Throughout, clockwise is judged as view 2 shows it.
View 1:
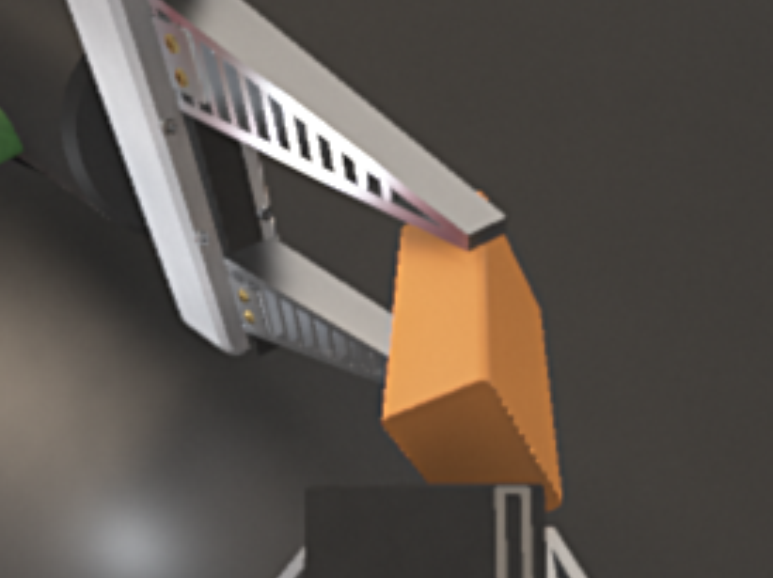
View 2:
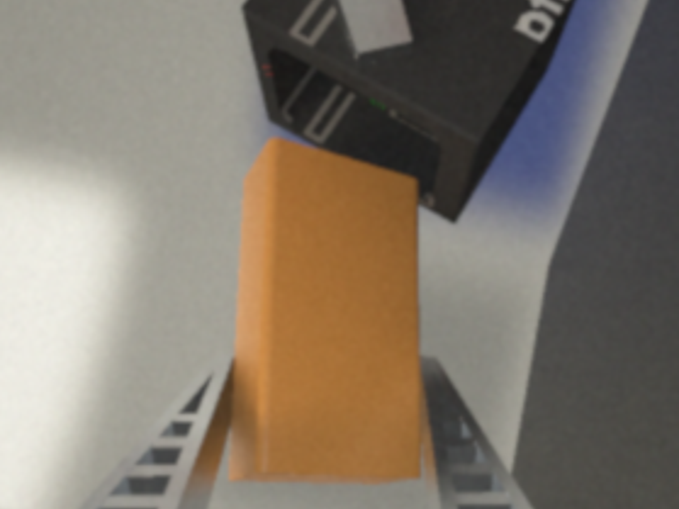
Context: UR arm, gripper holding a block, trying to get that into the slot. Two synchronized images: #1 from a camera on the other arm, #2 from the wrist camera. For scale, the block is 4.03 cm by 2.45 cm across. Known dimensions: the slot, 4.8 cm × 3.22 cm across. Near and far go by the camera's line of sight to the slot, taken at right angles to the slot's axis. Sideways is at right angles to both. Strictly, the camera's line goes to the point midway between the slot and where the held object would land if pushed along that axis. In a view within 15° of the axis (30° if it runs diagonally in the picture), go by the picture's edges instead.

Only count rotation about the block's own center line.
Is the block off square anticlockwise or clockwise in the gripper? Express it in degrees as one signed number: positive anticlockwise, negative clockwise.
-26

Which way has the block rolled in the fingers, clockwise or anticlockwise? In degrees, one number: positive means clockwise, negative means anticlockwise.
+26
